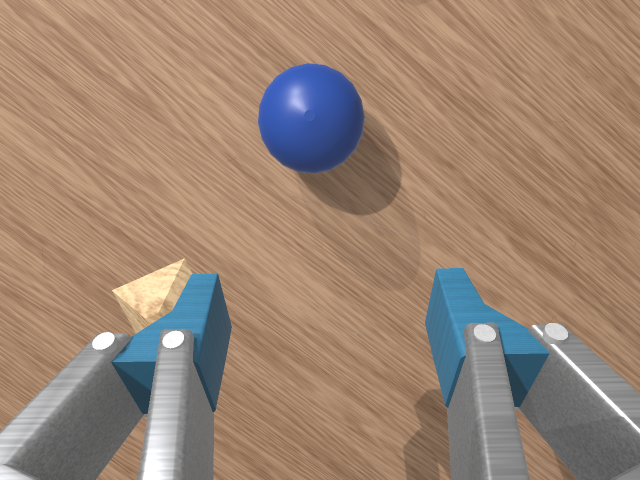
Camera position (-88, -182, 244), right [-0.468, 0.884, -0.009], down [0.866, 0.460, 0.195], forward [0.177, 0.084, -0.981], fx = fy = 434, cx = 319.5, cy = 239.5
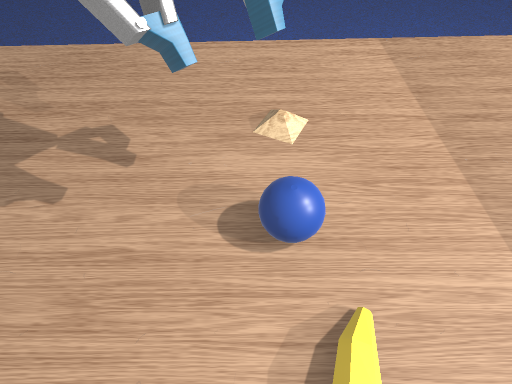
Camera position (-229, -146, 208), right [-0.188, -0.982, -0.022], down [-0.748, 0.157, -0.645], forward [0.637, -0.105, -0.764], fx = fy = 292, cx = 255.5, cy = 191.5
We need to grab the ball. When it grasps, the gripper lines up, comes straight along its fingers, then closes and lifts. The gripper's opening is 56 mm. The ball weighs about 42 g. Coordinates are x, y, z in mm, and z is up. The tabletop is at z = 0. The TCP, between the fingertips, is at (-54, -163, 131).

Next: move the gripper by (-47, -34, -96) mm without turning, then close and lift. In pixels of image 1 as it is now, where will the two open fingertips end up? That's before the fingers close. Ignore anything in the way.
(249, 116) and (369, 113)

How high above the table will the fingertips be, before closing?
35 mm

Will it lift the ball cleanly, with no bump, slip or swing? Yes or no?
Yes

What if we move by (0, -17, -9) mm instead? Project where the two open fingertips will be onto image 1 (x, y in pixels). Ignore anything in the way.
(179, 266) and (372, 262)

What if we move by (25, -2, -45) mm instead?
(220, 316) and (365, 313)

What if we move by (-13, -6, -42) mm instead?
(251, 224) and (406, 221)

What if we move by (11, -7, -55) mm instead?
(229, 272) and (368, 269)

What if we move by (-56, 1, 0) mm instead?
(324, 119) and (548, 113)

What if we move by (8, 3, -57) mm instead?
(255, 276) and (393, 273)

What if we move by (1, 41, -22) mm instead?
(350, 338) and (520, 335)

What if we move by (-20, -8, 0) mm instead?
(230, 223) and (443, 218)
